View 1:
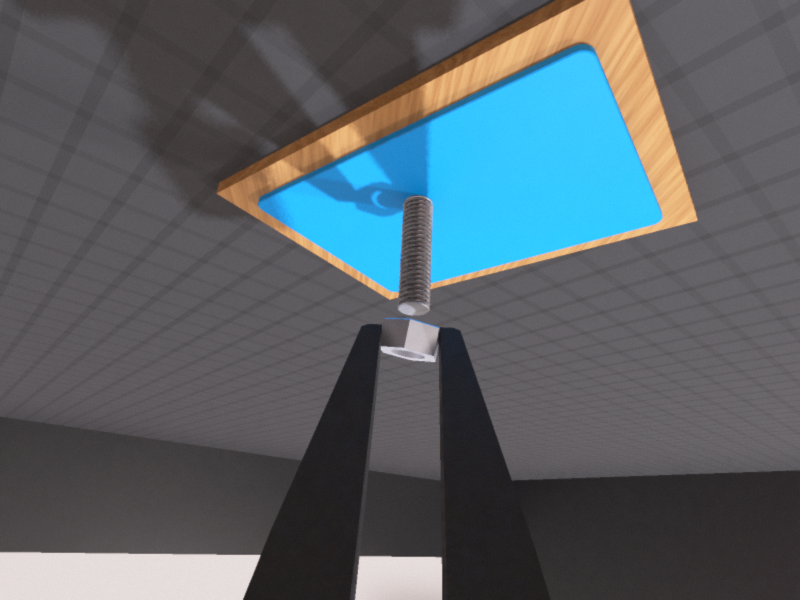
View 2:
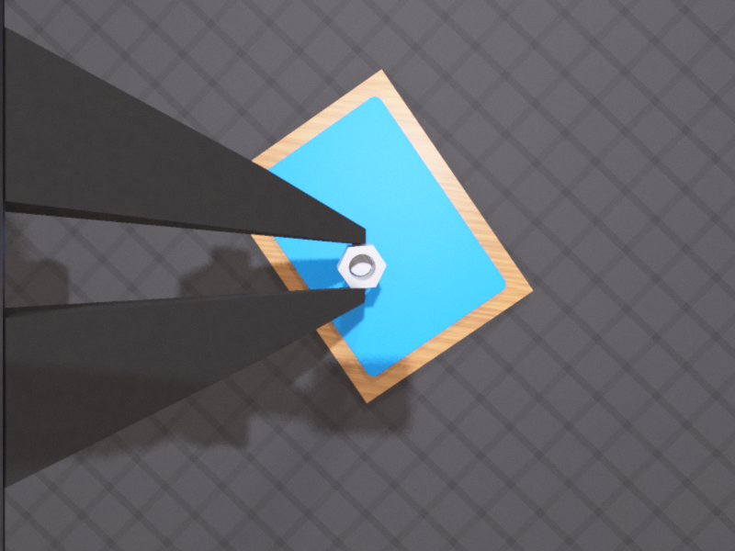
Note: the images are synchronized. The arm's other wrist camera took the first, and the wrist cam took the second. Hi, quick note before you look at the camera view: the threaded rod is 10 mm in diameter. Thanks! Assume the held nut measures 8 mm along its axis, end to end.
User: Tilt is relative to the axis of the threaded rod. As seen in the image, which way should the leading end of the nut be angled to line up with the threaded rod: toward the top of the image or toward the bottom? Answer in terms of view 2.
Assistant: bottom

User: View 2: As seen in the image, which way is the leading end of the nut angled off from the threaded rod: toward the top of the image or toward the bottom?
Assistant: top

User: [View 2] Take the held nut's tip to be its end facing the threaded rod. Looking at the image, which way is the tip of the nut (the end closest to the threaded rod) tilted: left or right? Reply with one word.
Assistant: left

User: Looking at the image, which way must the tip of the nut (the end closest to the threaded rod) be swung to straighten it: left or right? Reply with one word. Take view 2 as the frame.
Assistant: right
